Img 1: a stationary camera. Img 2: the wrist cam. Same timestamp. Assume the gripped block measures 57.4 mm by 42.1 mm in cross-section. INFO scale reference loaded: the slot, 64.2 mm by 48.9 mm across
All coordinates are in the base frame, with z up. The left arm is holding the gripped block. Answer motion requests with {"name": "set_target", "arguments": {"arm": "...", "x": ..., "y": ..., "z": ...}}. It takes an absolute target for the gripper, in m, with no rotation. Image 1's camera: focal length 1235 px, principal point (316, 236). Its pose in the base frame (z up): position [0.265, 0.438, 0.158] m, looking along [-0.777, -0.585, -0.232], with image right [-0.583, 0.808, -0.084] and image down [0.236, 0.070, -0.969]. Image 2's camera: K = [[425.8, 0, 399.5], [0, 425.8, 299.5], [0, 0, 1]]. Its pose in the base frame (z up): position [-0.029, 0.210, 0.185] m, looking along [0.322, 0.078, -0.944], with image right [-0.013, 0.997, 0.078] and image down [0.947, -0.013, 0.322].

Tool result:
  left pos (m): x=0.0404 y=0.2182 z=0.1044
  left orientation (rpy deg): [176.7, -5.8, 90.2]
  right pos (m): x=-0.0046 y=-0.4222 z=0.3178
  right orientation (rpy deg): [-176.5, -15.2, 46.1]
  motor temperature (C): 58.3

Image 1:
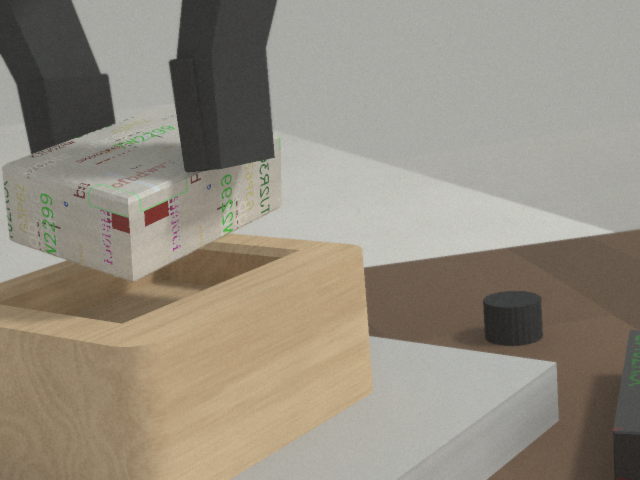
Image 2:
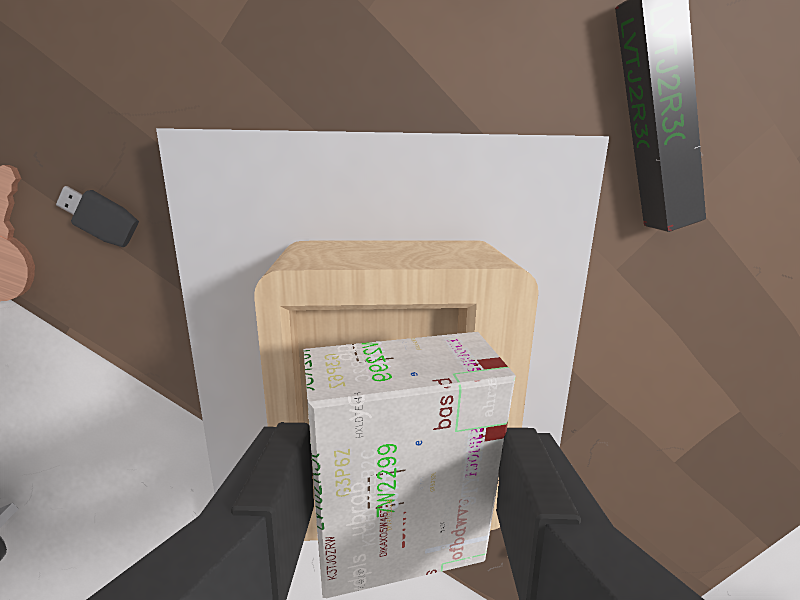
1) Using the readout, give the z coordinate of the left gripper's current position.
0.1044
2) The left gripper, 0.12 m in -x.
{"name": "set_target", "arguments": {"arm": "left", "x": -0.0796, "y": 0.2182, "z": 0.1044}}
